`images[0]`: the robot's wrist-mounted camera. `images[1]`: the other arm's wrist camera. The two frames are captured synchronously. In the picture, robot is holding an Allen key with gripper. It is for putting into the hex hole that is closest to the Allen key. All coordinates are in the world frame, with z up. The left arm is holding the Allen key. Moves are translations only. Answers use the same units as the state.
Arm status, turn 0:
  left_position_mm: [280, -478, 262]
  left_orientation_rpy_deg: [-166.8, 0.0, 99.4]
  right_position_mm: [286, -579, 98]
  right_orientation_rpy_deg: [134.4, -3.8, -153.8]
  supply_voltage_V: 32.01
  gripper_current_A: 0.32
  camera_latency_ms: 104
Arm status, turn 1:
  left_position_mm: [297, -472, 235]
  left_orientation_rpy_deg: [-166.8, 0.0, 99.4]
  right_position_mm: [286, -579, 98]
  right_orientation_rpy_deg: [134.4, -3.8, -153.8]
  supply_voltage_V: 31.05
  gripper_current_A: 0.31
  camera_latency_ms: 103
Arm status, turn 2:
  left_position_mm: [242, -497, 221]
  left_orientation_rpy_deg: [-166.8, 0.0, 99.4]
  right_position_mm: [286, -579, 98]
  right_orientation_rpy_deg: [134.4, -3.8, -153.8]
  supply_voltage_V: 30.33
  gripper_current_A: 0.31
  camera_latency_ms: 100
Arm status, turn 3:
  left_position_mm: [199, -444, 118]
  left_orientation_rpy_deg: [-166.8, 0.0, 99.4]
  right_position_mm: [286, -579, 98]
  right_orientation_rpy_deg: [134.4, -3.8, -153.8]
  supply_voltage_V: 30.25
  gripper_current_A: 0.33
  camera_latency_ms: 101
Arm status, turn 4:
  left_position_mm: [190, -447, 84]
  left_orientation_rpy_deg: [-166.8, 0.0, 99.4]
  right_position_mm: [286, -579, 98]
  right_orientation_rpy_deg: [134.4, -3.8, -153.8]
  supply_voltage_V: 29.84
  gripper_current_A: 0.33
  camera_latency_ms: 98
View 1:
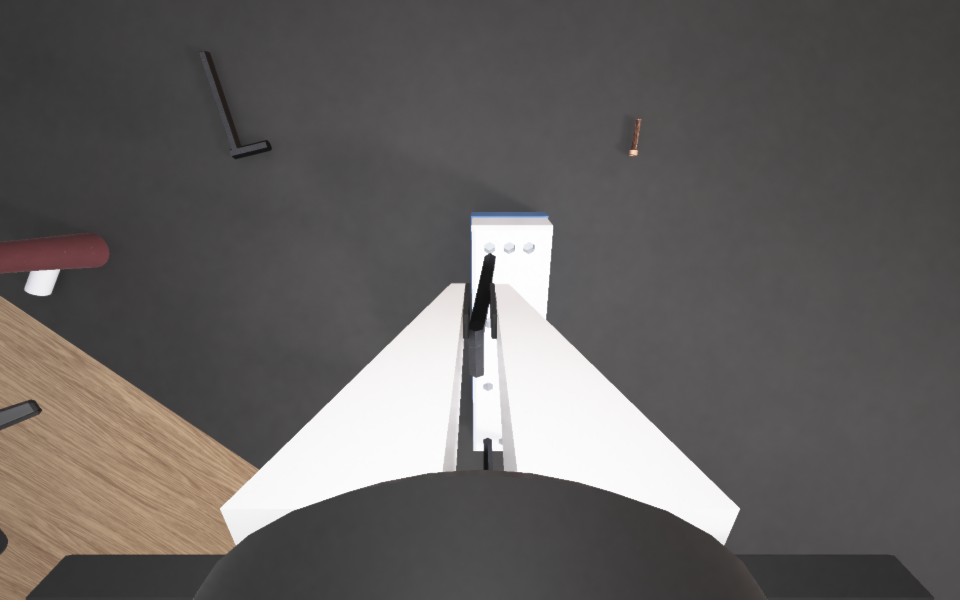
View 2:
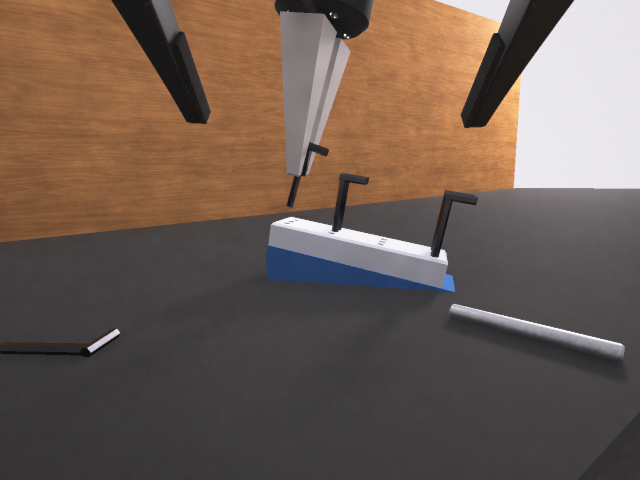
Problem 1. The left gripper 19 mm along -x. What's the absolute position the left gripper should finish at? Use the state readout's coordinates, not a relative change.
[171, -447, 84]
